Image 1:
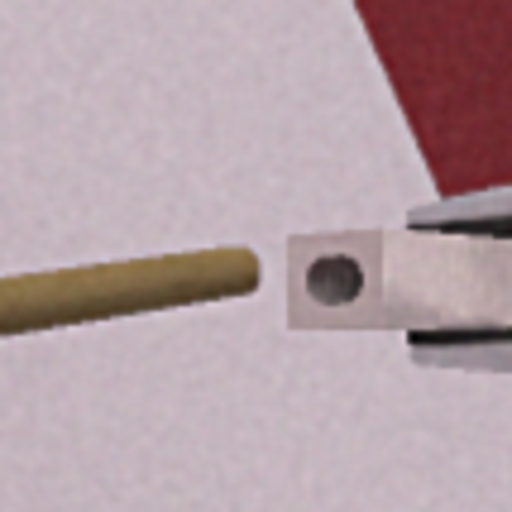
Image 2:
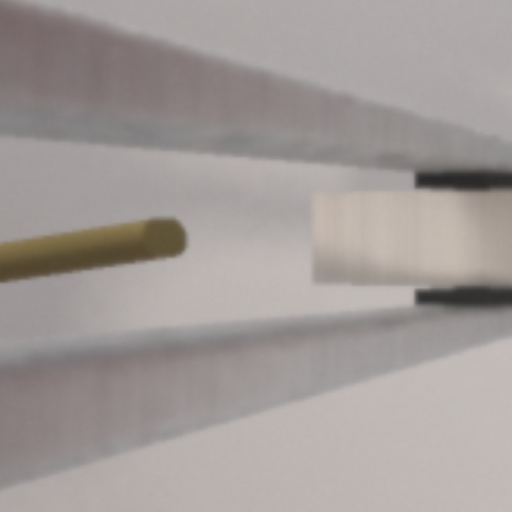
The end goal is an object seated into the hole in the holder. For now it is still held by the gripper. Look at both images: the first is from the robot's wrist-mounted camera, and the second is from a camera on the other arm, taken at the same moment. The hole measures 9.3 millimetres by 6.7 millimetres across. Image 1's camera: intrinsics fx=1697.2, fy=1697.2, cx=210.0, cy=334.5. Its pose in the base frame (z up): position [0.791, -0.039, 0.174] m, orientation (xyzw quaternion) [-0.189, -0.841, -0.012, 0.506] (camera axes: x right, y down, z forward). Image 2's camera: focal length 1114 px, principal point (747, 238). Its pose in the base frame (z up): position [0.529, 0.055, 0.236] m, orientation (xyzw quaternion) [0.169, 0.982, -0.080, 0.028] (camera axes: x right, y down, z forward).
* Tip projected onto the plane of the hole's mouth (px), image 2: (327, 237)
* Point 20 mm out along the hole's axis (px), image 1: (242, 275)
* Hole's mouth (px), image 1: (334, 280)
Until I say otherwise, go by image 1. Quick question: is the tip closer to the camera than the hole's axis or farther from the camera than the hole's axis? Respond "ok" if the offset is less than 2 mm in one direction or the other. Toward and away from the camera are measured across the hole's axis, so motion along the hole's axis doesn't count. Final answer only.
Closer
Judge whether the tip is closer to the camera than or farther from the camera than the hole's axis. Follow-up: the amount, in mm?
Closer, 4.5 mm
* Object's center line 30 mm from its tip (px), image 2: (9, 261)
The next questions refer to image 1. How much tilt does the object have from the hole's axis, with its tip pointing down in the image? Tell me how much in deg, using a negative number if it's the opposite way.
-7
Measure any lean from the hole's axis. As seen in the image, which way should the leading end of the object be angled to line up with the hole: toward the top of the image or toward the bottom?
bottom
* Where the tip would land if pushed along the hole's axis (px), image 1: (362, 277)
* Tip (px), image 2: (165, 237)
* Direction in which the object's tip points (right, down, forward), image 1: [0.64, -0.13, 0.76]
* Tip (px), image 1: (233, 271)
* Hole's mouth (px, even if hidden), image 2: (346, 238)
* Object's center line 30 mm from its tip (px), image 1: (54, 298)
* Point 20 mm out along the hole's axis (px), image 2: (229, 238)
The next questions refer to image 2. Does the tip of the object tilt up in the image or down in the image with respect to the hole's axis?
Up
